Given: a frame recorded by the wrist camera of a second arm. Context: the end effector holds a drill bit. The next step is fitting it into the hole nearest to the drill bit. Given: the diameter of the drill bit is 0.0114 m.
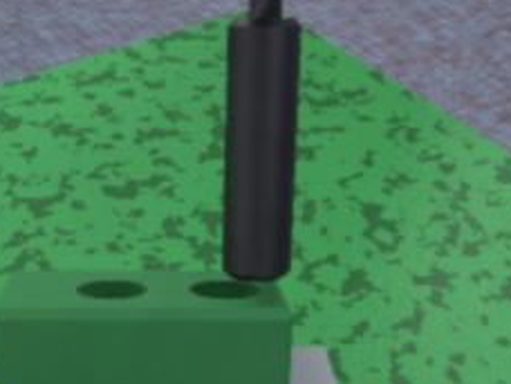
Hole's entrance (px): (224, 289)
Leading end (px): (255, 275)
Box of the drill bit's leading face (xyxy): [228, 268, 283, 282]
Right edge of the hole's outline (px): (260, 290)
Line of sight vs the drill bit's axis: 76°
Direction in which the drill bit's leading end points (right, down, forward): [0.00, 0.94, 0.33]
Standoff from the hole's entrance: 2.5 mm
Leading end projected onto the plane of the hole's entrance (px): (255, 289)
